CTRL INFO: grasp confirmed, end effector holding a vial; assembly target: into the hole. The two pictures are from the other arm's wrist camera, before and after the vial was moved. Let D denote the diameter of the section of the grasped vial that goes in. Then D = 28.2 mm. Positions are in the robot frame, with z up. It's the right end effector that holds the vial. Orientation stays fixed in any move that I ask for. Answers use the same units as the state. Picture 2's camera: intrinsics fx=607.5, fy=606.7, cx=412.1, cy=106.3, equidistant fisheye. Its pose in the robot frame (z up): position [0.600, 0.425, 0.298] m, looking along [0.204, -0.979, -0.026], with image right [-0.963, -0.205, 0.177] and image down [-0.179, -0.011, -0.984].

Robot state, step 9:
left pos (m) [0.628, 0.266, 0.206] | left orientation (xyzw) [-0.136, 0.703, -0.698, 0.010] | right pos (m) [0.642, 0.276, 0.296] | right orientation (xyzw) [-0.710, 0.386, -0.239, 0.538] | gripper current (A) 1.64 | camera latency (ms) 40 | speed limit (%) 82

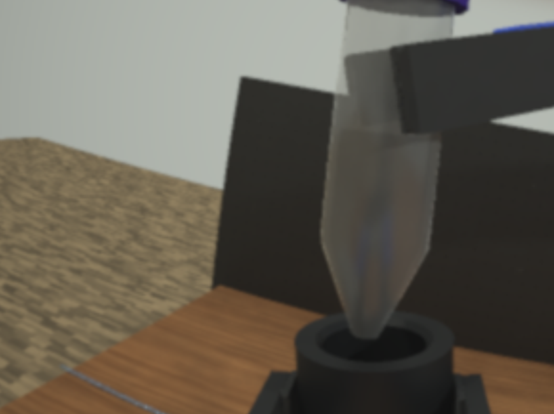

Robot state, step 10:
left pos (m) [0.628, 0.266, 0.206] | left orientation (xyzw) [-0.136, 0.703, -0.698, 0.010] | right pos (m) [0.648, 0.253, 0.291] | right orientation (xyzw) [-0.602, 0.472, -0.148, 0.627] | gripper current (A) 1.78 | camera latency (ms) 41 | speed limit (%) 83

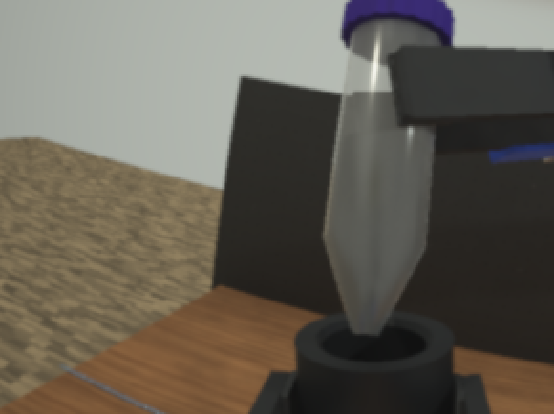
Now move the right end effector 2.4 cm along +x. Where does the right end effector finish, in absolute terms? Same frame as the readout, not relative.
[0.672, 0.253, 0.291]
